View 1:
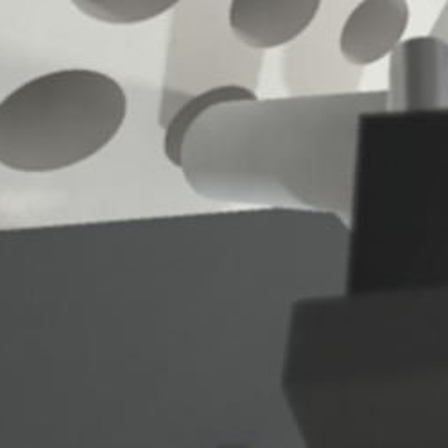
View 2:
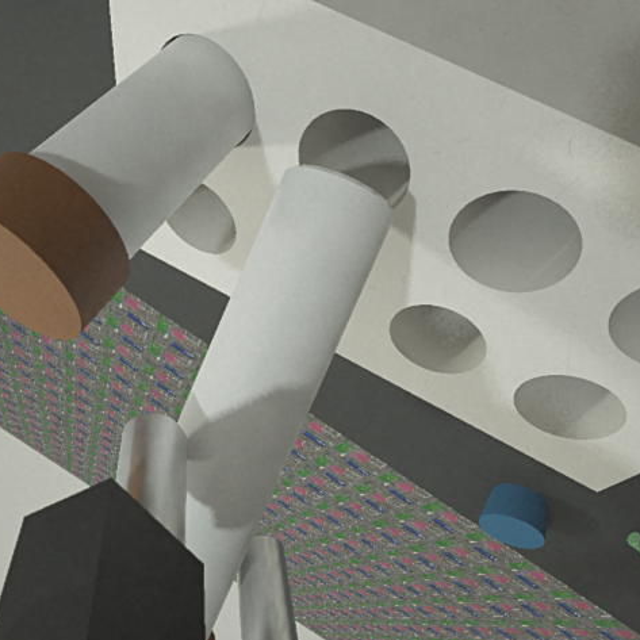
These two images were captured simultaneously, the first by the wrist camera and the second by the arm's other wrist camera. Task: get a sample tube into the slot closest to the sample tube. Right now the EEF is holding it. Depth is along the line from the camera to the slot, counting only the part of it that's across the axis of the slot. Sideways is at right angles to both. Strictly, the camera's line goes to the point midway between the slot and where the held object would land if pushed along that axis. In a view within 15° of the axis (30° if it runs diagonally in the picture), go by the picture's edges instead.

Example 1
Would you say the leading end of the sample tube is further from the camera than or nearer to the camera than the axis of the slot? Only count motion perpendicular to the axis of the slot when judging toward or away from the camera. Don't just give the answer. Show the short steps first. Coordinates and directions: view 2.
View 2: tip at (340, 191), slot at (351, 167)
View 1: tip at (226, 150), slot at (214, 127)
Let g be the gap along the axis, d the offset away from view 2's camera, and s the offset to the right in view 2
s ≈ 0.9 mm
In view 2 it looks 4.6 mm out along the axis: 0.62 g + 0.78 d = 4.6
In view 1 it looks 5.9 mm out along the axis: 0.72 g - 0.29 d - 0.64 s = 5.9
Solving: g = 8.6 mm, d = -0.9 mm
Answer: Nearer
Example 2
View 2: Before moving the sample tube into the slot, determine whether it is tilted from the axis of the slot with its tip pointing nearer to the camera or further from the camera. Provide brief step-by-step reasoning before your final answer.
If it were straight, the sample tube would be seen about 41° from end-on
It's seen about 74° from end-on
Its back end leans 74 - 41 = 33° further from the camera, so its tip points nearer to the camera
Answer: Nearer
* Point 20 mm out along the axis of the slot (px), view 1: (254, 177)
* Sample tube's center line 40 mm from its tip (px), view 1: (337, 151)
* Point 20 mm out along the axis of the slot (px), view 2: (309, 227)
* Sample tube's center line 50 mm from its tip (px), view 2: (237, 428)
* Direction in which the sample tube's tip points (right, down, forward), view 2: [0.40, -0.92, -0.06]
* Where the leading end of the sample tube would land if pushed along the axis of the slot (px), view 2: (357, 167)
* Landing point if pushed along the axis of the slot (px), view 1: (209, 130)
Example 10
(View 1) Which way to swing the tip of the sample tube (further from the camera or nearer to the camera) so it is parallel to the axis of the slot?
Nearer
